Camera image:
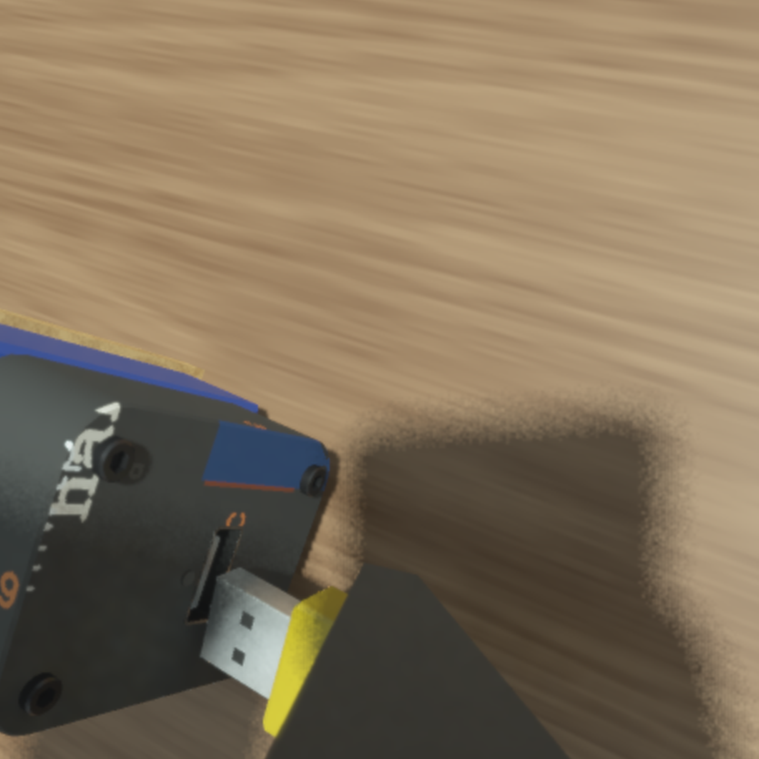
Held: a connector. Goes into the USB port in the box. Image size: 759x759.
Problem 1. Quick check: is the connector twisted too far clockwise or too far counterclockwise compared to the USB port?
counterclockwise

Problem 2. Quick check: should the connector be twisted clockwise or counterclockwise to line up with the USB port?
clockwise

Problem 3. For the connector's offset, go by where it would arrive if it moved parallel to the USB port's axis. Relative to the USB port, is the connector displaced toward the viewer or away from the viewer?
Away from the viewer

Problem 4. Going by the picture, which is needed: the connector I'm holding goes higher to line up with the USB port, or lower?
higher

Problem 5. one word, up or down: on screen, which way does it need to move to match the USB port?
up

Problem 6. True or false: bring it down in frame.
False

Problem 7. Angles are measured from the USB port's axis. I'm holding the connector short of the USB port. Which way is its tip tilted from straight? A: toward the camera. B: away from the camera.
A
